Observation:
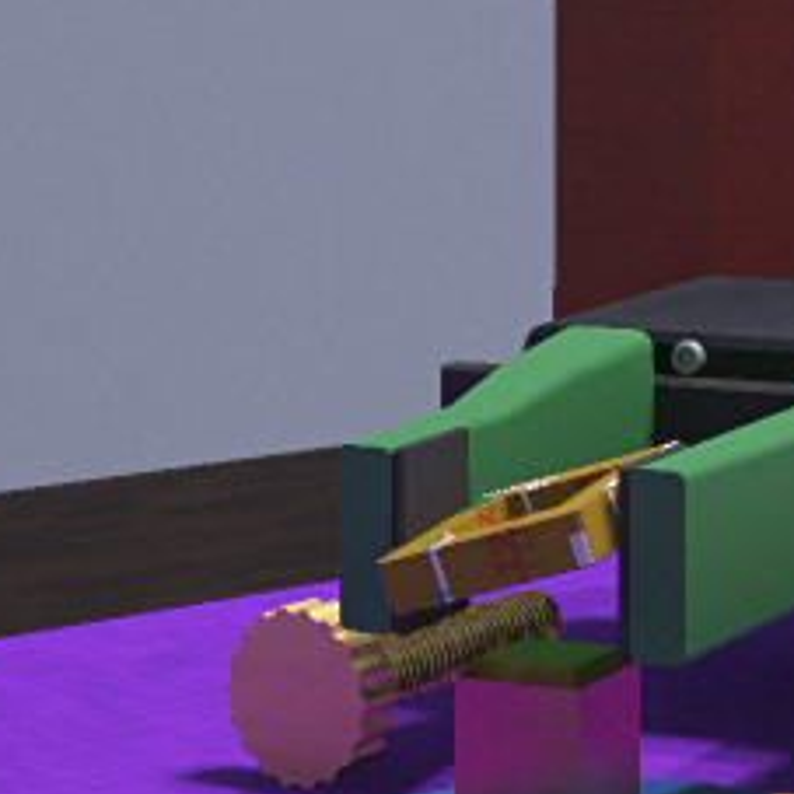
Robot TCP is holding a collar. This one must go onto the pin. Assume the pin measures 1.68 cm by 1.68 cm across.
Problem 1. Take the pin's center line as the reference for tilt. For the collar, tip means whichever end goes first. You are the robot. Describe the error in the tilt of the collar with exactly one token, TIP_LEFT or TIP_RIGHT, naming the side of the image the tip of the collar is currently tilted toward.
TIP_RIGHT
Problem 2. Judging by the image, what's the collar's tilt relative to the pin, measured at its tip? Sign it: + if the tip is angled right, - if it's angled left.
19°
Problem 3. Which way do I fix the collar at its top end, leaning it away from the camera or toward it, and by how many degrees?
Toward the camera, 2°
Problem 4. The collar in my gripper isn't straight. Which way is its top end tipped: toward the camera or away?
Away from the camera.
